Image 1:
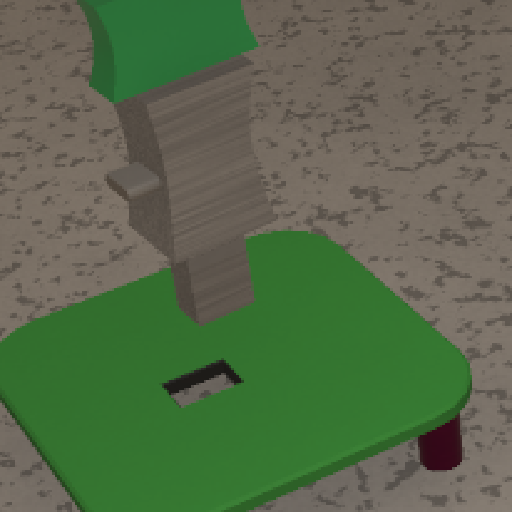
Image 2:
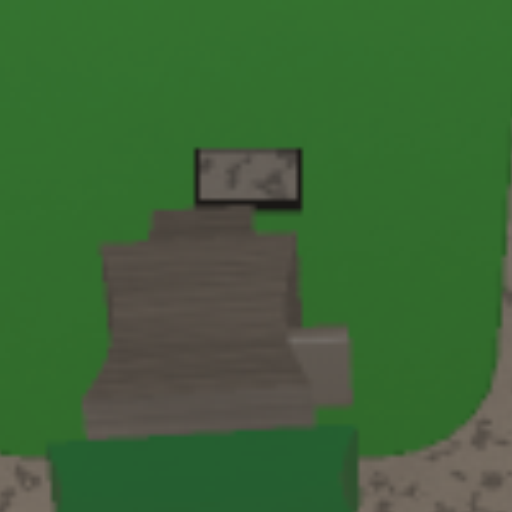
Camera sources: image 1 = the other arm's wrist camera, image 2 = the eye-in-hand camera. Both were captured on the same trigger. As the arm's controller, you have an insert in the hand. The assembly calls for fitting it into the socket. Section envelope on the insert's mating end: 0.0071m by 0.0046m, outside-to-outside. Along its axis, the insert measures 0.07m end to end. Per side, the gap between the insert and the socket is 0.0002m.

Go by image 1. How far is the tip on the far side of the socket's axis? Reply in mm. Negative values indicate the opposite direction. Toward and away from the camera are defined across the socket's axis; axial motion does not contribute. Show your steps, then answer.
Image 1: tip at (216, 306), socket at (202, 382)
Image 2: tip at (204, 235), socket at (248, 181)
Let g be the gap along the axis, d the offset away from image 1's camera, and s the offset to the right in image 1
s ≈ 3.1 mm
In image 1 it looks 8.0 mm out along the axis: 0.81 g + 0.58 d - 0.01 s = 8.0
In image 2 it looks 3.6 mm out along the axis: 0.42 g + 0.83 d - 0.36 s = 3.6
Solving: g = 9.2 mm, d = 1.0 mm
Answer: +1.0

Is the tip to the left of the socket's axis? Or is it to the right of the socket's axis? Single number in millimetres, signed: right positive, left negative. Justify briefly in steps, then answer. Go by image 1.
Tip at (216, 306), socket at (202, 382)
Gap along the axis ≈ 9.1 mm
Pushed straight in, it lands at (228, 372)
Its miss has a component of 27.6 px right
Scale that way ≈ 8.88 px/mm
Offset = 27.6 / 8.88 = 3.1 mm
Answer: +3.1

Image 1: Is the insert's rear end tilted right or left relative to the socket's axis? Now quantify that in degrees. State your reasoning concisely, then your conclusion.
Tip at (216, 306)
30 mm back along its center line: (174, 64)
If it were straight, that would be at (174, 64)
The difference has a component of 0.0 px right
At about 9.81 px/mm, that's 0.0 / 9.81 = 0.0 mm
Its rear end leans asin(0.0 / 30) = 0° that way
Answer: 0°
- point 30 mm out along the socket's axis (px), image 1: (159, 152)
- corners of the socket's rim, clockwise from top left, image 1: (163, 384), (222, 360), (241, 381), (181, 406)
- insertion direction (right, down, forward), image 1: [0.13, 0.83, 0.54]
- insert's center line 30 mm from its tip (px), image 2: (204, 476)
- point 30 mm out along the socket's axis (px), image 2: (259, 390)
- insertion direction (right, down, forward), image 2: [0.00, -0.40, 0.91]
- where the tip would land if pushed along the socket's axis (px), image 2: (204, 181)
